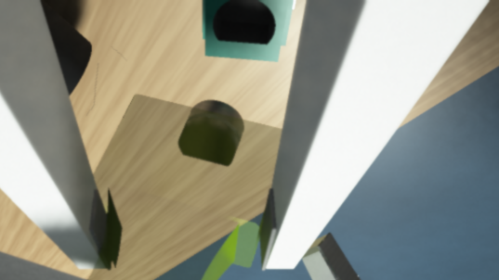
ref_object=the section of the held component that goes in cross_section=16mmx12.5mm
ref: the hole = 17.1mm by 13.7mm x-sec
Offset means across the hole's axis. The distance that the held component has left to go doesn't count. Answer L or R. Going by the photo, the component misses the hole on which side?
L
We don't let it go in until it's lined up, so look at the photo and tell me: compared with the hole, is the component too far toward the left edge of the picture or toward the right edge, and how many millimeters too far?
Toward the left edge, 3.3 mm
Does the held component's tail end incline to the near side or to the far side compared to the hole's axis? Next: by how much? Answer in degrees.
1° to the far side
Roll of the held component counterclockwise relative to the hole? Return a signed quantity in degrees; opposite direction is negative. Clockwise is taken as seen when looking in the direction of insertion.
0
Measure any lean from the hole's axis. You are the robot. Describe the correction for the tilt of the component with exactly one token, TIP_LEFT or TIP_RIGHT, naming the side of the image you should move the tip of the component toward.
TIP_LEFT
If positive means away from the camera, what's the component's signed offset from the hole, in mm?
+15.7 mm
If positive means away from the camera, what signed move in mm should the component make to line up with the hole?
-15.7 mm
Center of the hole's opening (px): [243, 26]
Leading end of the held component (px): [217, 120]
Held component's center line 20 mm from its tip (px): [195, 175]
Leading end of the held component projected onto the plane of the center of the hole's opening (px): [225, 70]
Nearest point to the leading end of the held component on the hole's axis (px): [236, 79]
